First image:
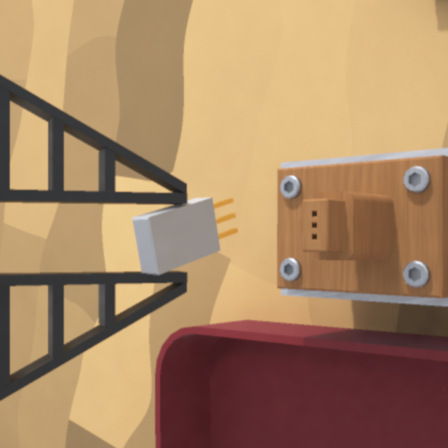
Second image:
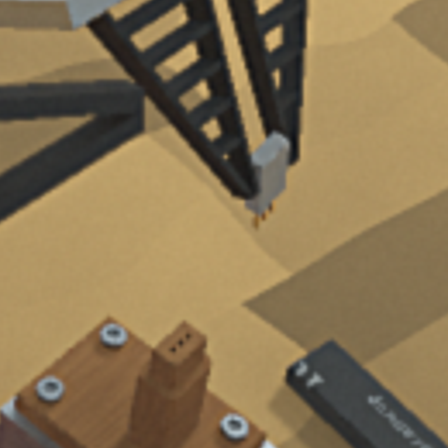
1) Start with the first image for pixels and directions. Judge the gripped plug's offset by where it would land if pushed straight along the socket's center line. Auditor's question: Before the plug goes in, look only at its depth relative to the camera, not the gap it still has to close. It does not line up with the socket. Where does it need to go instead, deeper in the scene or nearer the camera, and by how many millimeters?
Deeper in the scene, 12.0 mm

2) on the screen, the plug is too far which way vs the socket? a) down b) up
b

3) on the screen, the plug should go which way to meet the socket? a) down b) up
a

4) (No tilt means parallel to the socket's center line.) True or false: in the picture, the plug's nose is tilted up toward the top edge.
True
